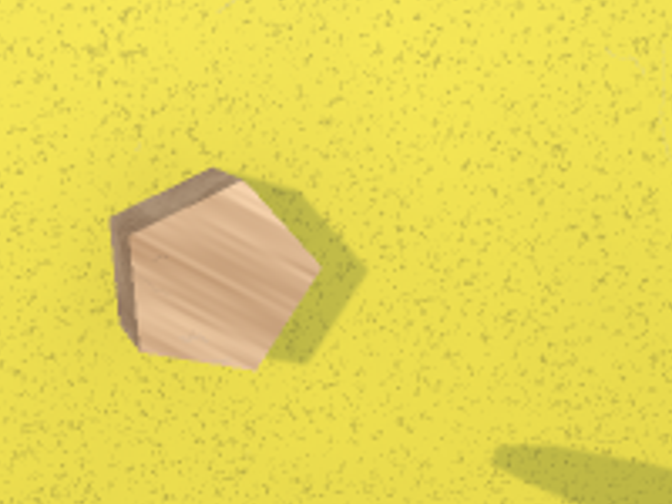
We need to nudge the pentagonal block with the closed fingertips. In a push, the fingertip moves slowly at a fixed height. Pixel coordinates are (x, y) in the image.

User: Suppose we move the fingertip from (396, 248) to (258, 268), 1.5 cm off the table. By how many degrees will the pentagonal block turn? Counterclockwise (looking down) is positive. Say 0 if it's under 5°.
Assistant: 0
